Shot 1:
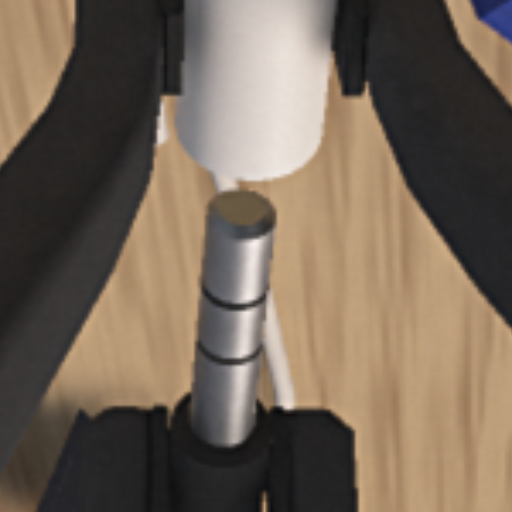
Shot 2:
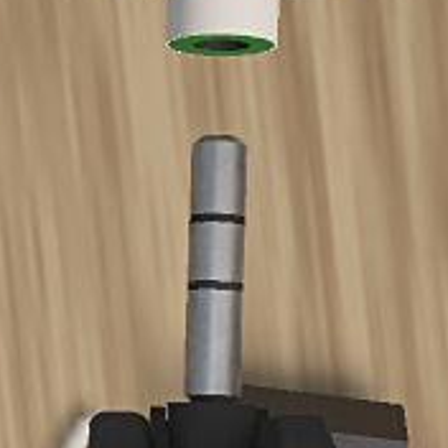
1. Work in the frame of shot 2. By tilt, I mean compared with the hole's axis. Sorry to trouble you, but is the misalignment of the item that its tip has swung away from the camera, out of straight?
Yes
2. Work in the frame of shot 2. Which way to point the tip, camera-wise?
Toward the camera.
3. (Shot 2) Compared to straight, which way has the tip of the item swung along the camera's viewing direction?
Away from the camera
